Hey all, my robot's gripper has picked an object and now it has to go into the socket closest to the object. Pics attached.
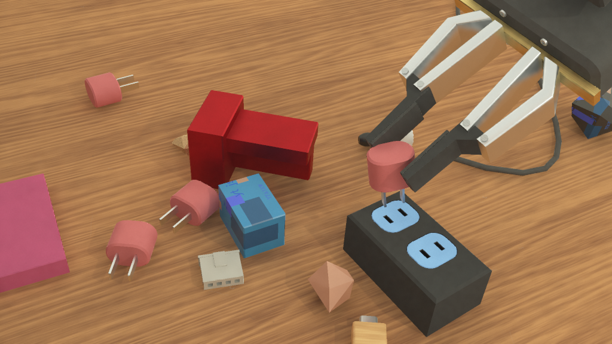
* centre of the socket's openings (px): (395, 215)

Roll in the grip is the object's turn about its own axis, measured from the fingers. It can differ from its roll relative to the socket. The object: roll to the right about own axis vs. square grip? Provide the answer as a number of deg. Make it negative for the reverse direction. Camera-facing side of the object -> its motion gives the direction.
-23

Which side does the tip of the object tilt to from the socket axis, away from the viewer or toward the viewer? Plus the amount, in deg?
1 deg toward

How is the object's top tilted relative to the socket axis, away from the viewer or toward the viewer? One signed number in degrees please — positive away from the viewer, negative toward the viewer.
1
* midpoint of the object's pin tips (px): (393, 202)

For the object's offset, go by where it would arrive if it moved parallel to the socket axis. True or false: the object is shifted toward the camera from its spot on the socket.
True

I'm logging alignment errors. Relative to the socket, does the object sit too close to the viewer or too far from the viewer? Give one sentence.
It sits too close to the viewer.
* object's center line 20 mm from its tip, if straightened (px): (397, 180)
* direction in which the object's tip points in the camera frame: [0.13, 0.78, 0.61]

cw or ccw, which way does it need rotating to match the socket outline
ccw
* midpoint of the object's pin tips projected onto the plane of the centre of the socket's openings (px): (390, 217)

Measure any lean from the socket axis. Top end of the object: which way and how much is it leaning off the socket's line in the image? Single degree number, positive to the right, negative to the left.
-10°

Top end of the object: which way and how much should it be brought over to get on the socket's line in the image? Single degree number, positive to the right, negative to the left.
10°

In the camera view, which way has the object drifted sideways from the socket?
To the left
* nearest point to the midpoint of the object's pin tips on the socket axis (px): (398, 201)
